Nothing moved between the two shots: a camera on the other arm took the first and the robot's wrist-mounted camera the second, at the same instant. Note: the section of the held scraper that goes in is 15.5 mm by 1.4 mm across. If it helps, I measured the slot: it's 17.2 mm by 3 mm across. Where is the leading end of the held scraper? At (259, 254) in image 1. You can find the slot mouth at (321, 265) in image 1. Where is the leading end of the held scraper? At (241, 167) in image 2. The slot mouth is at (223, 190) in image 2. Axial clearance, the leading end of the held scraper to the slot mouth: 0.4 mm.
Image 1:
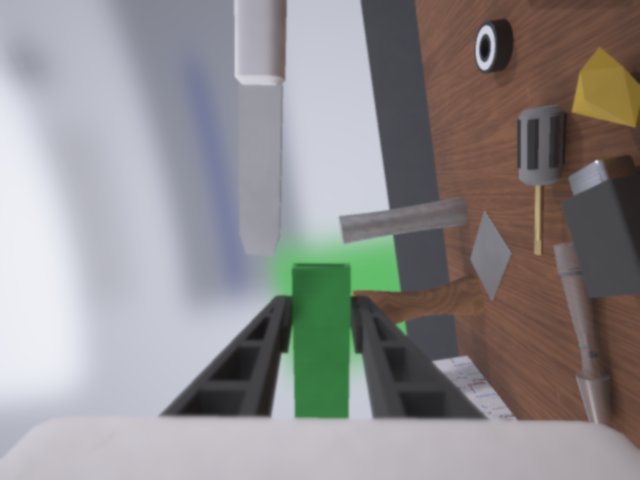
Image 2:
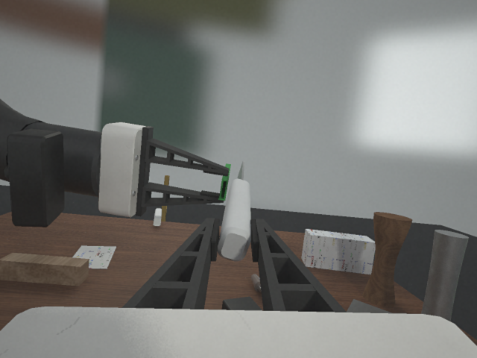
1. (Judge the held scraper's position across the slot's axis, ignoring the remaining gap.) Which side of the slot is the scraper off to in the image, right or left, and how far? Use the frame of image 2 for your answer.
Right, 15.9 mm
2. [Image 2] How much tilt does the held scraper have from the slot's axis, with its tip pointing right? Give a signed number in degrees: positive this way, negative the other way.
1
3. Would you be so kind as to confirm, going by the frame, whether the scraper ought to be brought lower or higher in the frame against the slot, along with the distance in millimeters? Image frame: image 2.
Lower, 21.4 mm
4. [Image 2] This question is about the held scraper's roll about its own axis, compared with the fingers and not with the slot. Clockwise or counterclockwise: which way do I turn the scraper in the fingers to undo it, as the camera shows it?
counterclockwise
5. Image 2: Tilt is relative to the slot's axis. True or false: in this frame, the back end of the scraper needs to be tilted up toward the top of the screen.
True
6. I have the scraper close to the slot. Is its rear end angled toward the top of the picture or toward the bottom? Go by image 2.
Bottom
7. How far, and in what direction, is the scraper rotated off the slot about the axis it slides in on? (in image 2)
9 degrees clockwise
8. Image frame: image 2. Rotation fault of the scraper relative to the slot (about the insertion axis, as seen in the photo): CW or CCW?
CW
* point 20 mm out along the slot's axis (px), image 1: (321, 208)
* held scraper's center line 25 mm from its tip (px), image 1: (260, 189)
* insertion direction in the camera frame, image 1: [0.01, 0.98, 0.21]
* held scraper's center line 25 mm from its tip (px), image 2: (240, 175)
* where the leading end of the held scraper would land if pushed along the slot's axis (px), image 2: (241, 167)
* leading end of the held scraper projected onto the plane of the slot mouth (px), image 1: (259, 255)
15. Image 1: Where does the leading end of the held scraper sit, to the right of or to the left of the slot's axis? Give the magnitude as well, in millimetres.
22.4 mm left
